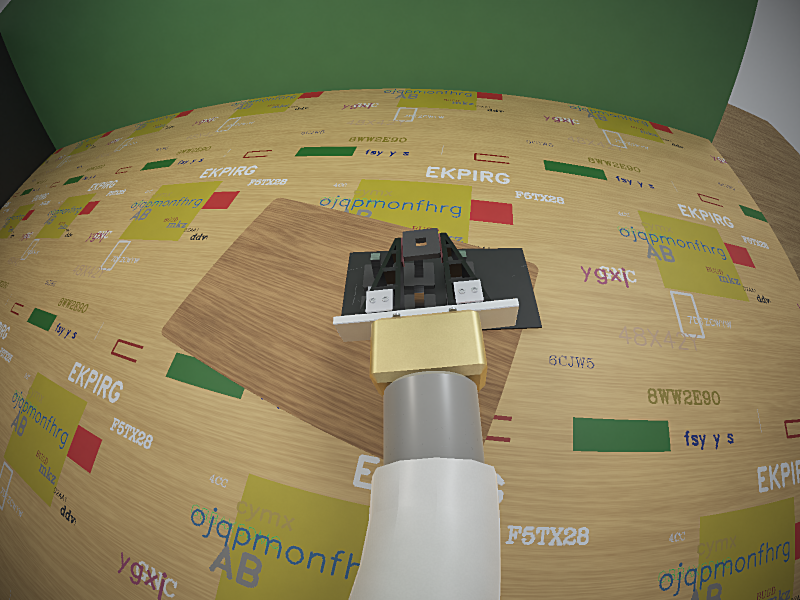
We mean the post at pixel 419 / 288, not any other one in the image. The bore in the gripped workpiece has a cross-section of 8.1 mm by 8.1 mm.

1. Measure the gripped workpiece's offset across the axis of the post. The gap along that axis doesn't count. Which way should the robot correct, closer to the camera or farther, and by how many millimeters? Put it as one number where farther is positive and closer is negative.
-17.9 mm
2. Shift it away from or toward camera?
Toward
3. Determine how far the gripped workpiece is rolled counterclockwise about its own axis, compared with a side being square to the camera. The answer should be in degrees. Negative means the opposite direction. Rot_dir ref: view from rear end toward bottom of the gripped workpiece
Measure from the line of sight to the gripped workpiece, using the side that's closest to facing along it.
-4
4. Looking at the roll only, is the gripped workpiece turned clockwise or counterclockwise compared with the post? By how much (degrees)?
Counterclockwise, 2 degrees
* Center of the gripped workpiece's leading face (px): x=421, y=246
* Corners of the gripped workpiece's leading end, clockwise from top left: x=403, y=236, x=438, y=232, x=441, y=258, x=404, y=262
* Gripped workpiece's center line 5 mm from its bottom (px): x=420, y=242
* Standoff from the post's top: 28.6 mm
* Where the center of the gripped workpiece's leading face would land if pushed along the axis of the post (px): x=422, y=271
